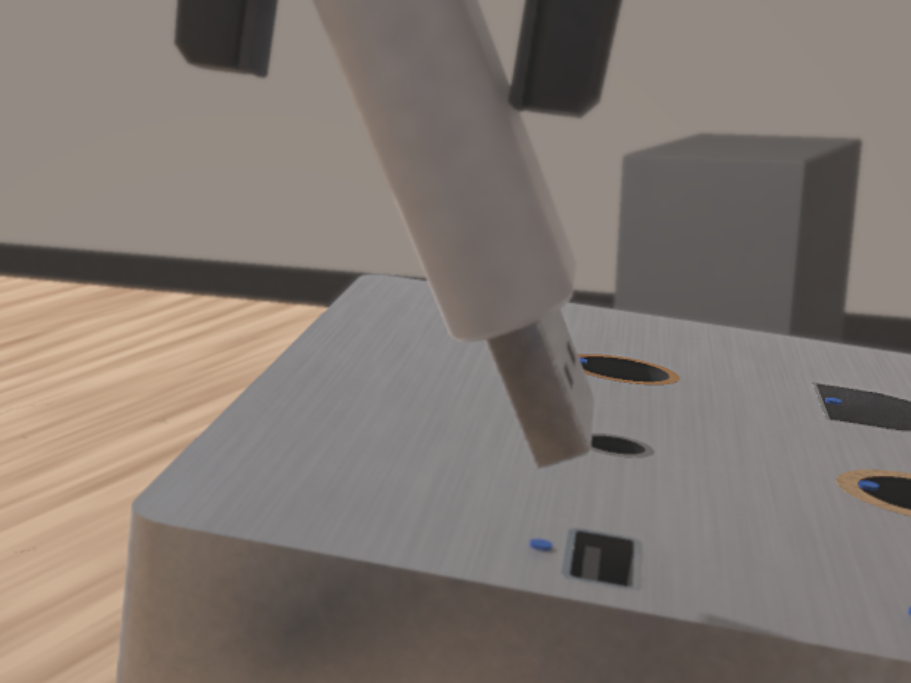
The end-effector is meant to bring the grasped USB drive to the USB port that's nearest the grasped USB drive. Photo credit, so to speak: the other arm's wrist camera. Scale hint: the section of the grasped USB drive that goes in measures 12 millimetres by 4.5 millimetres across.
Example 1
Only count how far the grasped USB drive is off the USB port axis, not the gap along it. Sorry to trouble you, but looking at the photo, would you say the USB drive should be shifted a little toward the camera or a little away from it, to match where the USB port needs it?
away

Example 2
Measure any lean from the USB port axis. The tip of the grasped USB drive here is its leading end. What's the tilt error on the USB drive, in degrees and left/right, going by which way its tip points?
29° right

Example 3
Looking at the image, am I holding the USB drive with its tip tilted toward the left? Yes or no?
No

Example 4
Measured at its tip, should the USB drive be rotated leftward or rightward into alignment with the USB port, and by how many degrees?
Leftward, 29°

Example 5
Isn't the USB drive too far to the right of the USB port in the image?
No

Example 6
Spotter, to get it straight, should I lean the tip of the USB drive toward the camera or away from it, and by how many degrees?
Toward the camera, 9°

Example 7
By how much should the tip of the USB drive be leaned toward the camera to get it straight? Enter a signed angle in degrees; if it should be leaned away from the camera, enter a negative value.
9°

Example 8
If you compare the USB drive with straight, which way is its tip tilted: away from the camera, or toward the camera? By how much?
Away from the camera, 9 degrees
